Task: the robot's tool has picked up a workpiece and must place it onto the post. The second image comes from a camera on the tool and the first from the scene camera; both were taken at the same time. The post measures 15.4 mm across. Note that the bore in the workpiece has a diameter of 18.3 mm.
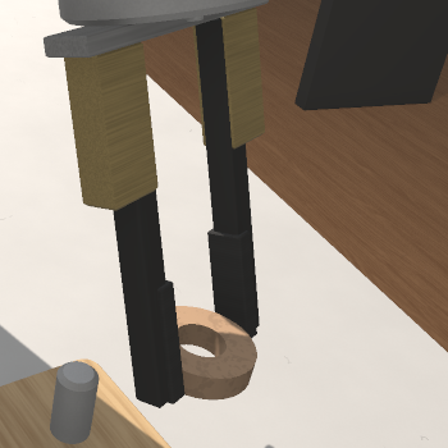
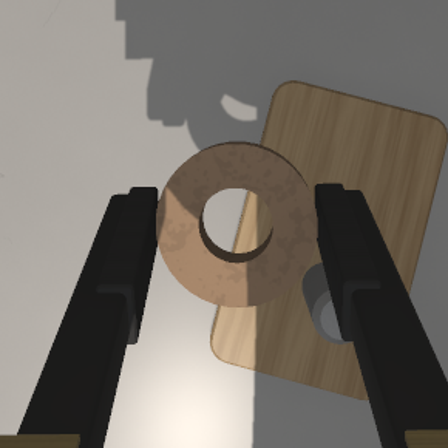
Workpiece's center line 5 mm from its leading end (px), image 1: (197, 350)
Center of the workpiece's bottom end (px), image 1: (194, 361)
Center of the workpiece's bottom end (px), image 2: (237, 217)
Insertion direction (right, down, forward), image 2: [0.02, 0.03, 1.00]
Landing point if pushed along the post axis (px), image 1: (190, 381)
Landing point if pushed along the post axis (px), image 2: (237, 210)
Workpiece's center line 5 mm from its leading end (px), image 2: (236, 221)

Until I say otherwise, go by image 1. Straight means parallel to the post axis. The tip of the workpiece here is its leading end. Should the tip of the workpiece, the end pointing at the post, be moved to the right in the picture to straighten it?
Yes

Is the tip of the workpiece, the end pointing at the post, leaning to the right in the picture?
No
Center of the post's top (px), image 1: (78, 372)
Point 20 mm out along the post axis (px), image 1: (85, 328)
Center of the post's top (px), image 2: (341, 318)

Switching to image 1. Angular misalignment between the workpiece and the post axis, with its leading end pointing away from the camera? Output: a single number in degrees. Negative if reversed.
-3

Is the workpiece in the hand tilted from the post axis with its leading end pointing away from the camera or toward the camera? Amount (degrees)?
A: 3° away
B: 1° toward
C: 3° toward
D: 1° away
C
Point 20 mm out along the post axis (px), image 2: (356, 349)

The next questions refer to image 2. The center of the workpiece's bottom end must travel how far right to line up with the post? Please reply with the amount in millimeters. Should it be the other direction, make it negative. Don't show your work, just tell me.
17.8

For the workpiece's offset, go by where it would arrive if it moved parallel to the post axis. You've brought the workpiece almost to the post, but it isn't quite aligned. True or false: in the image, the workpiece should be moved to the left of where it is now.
False
